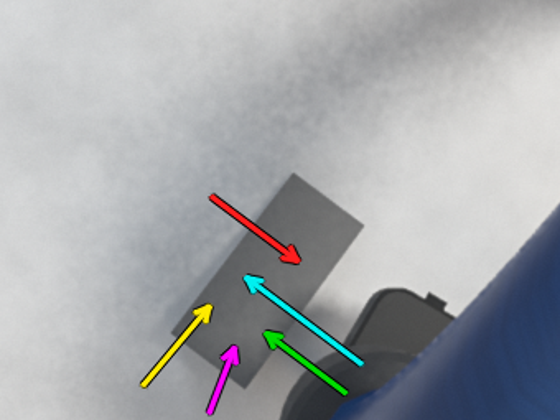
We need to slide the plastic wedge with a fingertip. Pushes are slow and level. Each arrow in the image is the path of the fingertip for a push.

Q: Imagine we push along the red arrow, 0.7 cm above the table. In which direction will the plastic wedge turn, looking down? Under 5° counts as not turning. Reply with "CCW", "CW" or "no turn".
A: CW
